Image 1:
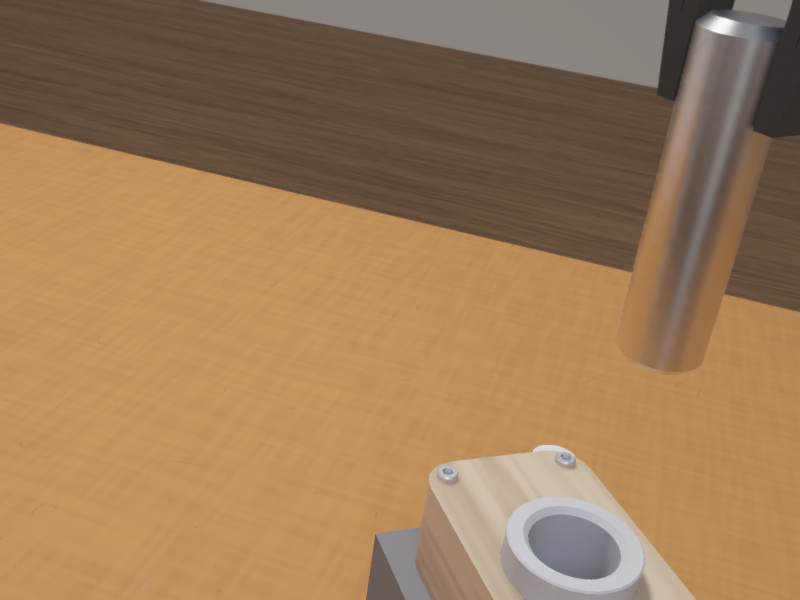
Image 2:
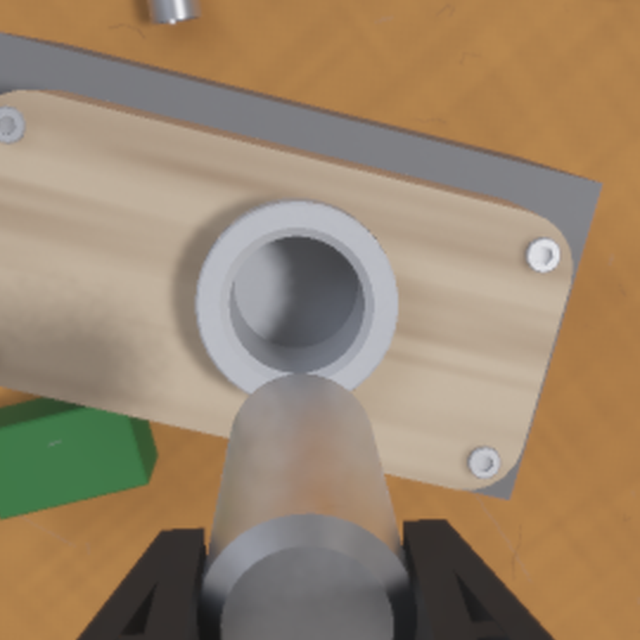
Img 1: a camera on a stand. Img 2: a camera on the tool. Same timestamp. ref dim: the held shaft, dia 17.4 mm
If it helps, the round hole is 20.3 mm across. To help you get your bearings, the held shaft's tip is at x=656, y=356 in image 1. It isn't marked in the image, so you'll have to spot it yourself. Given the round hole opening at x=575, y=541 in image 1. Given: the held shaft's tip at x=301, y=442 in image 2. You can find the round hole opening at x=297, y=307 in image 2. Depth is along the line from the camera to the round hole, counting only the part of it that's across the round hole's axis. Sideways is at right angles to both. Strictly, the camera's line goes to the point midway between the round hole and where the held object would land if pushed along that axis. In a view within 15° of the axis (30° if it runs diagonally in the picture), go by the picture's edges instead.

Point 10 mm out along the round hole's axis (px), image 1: x=585, y=504
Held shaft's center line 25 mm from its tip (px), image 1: x=688, y=243
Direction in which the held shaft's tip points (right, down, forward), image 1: [-0.11, 0.88, 0.46]
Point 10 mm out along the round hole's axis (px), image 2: x=297, y=317
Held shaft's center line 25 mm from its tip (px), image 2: x=303, y=494
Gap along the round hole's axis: 44.3 mm
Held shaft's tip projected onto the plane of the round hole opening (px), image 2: x=298, y=372
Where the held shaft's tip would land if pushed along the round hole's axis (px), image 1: x=607, y=527
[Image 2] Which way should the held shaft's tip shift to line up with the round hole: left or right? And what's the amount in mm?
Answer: 0.2 mm left
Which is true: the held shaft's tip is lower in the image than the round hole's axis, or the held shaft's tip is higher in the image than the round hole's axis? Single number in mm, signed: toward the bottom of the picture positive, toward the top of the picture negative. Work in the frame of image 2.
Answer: +9.7
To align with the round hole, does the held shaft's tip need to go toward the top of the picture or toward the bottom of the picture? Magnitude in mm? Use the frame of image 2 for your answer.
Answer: 9.7 mm up
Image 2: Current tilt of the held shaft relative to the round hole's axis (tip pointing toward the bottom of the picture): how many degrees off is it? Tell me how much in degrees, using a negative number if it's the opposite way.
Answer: +1.1
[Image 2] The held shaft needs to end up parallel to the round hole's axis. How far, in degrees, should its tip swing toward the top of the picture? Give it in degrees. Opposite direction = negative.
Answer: +1.1
